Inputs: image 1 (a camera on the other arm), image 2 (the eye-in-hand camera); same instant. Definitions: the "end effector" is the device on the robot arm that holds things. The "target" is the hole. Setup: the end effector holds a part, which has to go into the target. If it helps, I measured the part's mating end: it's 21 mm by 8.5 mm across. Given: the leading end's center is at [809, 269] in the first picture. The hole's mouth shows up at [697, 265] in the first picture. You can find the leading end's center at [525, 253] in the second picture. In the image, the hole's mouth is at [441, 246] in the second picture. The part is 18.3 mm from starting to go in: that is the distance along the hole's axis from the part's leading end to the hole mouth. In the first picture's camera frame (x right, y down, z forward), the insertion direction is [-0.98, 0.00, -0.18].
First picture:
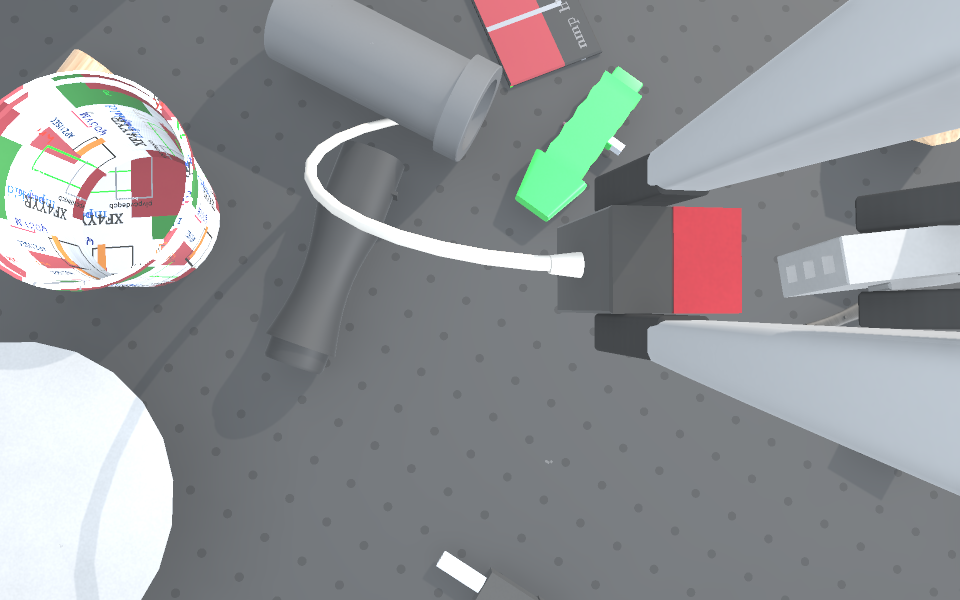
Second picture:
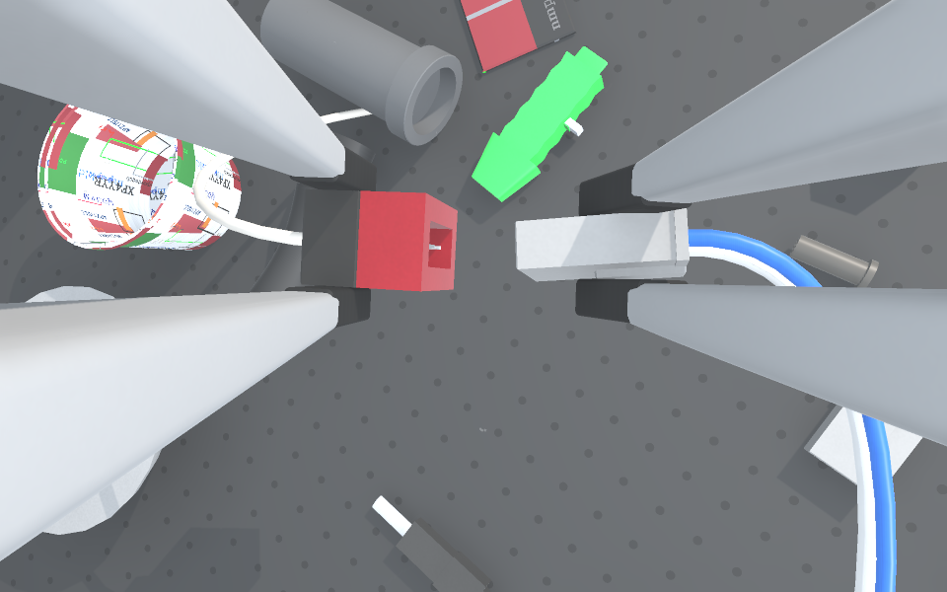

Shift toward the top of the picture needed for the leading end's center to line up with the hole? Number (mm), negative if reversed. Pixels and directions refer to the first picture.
0.5

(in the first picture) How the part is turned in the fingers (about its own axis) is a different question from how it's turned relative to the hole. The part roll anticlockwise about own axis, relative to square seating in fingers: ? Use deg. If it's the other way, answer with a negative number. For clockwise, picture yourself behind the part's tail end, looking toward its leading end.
-5

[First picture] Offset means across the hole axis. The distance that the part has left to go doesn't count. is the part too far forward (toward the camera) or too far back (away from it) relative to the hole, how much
too far forward, 8.2 mm

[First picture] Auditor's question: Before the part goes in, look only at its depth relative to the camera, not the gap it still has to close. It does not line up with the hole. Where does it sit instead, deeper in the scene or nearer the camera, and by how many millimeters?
Nearer the camera, 8.2 mm

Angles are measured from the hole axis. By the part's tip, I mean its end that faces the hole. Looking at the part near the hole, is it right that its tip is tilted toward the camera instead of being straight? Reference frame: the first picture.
No

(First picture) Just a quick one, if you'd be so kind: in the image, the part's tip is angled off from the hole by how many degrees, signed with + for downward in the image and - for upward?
+6°

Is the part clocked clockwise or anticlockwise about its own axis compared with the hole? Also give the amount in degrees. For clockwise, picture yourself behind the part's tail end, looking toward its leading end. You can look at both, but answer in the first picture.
Clockwise, 6°

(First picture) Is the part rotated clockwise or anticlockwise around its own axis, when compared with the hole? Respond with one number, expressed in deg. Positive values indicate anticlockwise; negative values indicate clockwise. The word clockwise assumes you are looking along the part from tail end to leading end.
-6
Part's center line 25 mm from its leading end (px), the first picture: [931, 255]
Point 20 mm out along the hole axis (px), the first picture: [789, 266]
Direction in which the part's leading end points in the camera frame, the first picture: [-0.99, 0.11, -0.10]
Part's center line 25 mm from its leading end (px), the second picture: [661, 244]
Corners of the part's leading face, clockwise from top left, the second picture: [514, 221], [533, 240], [534, 281], [515, 269]
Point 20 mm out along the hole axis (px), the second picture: [537, 251]
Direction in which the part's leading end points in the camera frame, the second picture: [-0.97, 0.05, 0.24]
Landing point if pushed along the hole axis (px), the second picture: [432, 249]
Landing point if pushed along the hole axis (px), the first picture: [719, 268]
